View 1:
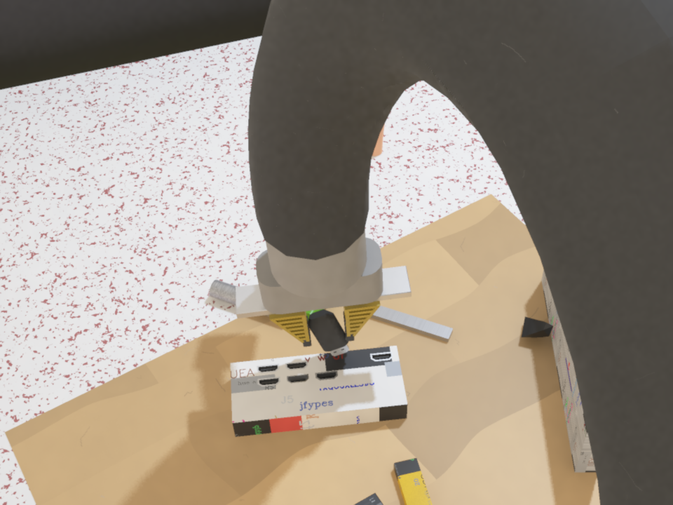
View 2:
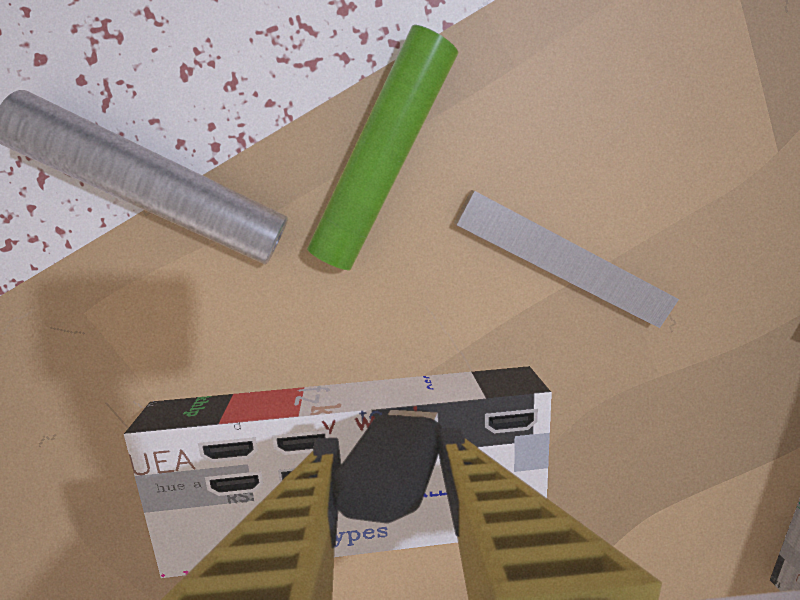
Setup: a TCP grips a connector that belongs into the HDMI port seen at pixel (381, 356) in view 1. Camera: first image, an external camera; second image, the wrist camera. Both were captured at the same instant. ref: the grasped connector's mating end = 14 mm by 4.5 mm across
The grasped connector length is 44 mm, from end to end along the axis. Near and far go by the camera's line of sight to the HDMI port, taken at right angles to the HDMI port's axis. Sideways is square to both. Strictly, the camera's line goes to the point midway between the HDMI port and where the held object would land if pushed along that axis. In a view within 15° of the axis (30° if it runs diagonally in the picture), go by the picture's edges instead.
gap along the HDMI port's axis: 2.7 mm
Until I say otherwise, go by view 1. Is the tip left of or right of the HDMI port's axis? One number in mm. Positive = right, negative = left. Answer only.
-30.6
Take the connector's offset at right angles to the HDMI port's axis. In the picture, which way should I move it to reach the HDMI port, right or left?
right
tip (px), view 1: (340, 352)
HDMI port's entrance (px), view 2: (511, 421)
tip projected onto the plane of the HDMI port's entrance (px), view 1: (340, 354)
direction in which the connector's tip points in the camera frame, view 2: [0.25, -0.18, 0.95]
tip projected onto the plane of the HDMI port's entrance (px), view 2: (413, 413)
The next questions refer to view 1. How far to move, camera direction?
3.0 mm toward the camera.
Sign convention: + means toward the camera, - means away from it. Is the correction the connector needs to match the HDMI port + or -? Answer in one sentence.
The correction is +.
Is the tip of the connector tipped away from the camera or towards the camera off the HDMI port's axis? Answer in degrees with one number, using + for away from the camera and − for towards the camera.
-5
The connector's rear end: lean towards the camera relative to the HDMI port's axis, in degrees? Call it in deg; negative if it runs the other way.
-5
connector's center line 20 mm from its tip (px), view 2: (396, 451)
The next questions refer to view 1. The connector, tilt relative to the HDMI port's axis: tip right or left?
right
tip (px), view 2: (414, 418)
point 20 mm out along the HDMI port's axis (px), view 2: (535, 461)
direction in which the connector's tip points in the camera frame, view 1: [0.38, 0.68, 0.63]
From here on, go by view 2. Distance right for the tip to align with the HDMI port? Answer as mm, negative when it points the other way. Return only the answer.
26.4
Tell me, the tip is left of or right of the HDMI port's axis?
left
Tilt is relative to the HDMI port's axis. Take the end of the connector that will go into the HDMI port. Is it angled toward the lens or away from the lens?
Away from the lens
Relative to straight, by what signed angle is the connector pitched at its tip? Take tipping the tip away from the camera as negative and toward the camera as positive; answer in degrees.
-13°
